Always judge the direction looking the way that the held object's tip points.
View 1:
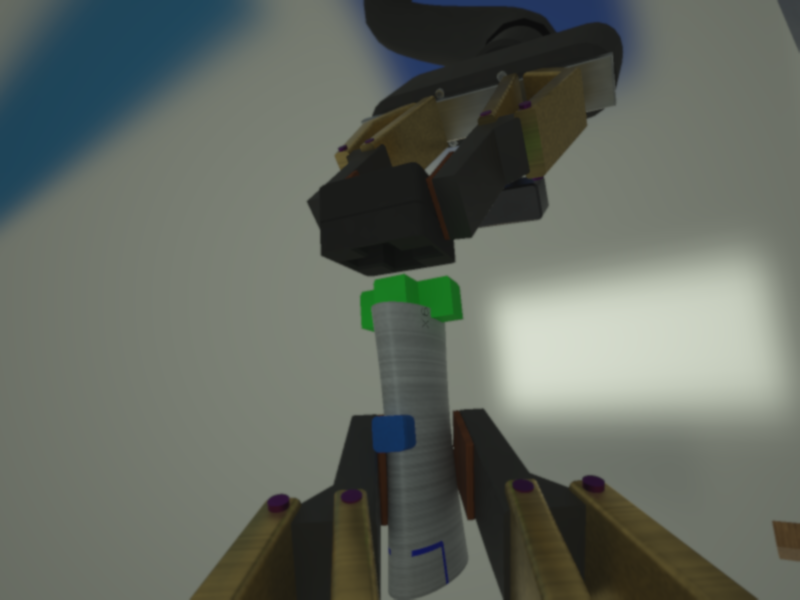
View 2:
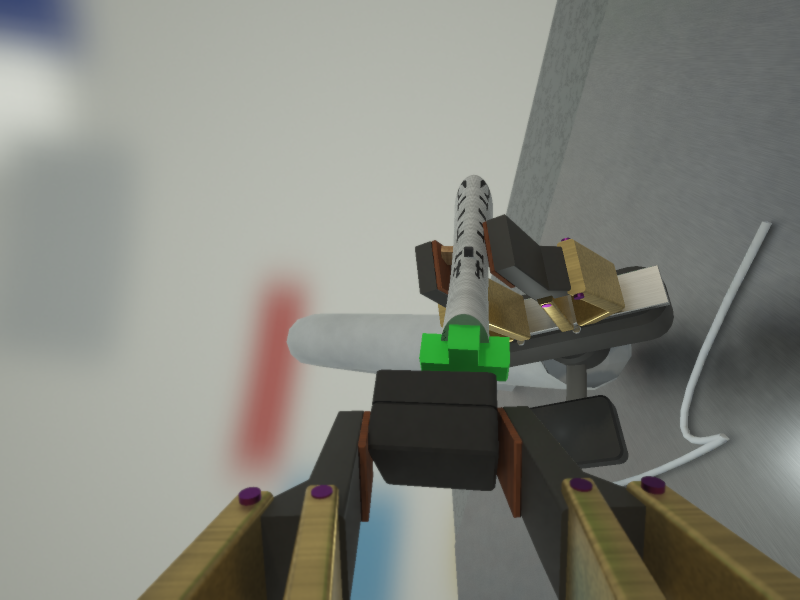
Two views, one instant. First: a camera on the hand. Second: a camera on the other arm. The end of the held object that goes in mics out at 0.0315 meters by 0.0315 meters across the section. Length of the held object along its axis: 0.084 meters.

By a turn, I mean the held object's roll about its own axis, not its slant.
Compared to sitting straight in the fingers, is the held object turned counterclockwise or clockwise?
Counterclockwise
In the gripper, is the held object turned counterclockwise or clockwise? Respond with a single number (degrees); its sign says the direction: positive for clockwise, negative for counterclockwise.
-26
